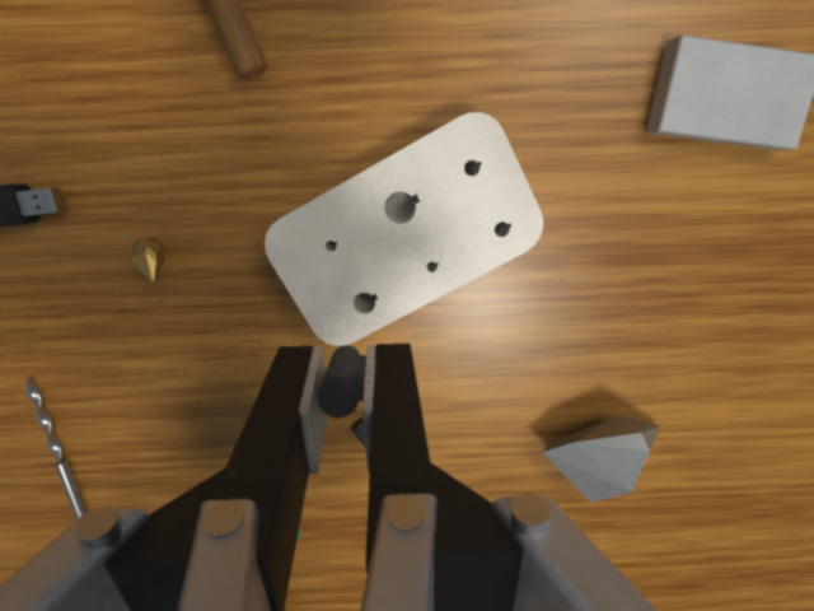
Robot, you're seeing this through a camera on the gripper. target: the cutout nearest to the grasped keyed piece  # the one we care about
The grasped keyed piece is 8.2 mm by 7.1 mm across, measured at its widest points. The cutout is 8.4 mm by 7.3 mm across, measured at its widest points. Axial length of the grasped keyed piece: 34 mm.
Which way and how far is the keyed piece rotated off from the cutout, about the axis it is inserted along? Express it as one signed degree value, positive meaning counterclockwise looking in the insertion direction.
-27°
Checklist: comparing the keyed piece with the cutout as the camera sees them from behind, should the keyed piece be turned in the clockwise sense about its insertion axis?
No
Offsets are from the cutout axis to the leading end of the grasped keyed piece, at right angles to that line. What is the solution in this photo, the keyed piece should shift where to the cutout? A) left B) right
B
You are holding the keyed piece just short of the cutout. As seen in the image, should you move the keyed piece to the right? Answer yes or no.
Yes
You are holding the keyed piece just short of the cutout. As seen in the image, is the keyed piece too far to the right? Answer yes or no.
No
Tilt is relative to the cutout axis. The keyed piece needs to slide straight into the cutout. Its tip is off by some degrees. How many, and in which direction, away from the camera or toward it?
11 degrees, away from the camera.
